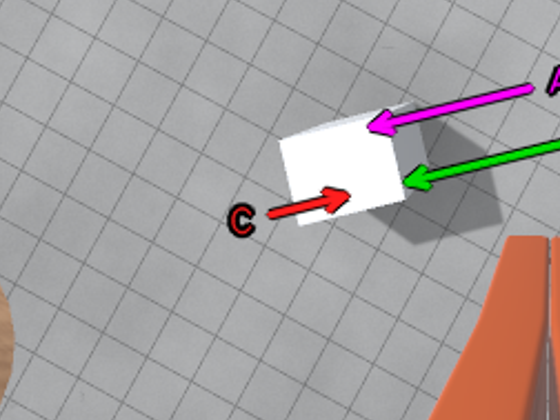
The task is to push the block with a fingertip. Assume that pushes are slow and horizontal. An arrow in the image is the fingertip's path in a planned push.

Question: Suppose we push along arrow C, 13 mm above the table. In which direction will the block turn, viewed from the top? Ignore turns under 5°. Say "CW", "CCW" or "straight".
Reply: CCW
